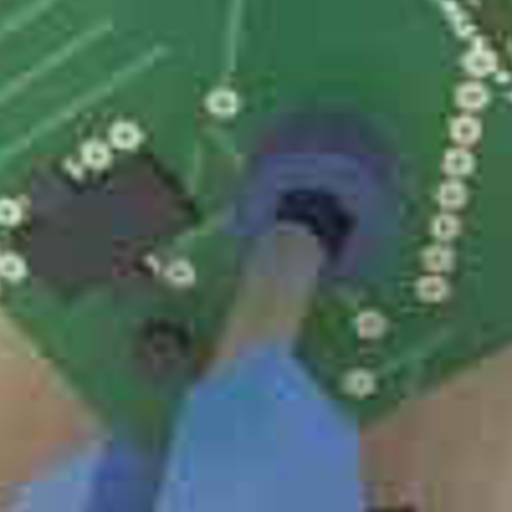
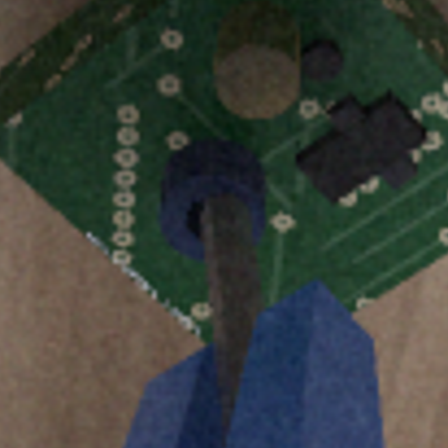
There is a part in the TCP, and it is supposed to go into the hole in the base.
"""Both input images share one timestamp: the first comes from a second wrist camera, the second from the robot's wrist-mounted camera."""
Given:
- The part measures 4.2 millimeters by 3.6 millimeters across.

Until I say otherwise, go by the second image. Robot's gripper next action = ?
Swing the part's back end 5° left and 5° farther from the camera, pivoting on its leading end. Move the part 1.0 mm left and 1.5 mm farther from the camera. Then guide it straight in.
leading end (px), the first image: (291,247)
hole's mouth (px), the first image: (311,225)
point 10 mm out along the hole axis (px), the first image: (293,313)
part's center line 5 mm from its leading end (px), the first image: (273,296)
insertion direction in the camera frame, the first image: [0.09, -0.51, 0.85]
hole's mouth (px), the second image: (212,222)
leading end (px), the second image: (224,211)
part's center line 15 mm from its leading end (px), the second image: (237,311)
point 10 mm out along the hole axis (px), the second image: (208,295)
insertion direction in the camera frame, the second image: [-0.05, -0.61, 0.79]
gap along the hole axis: 0.3 mm
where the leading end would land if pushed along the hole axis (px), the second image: (224,208)
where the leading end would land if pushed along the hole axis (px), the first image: (292,244)

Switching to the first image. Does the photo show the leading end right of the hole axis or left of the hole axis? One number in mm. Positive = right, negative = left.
-0.9

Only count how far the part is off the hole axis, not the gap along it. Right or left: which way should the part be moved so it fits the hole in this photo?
right
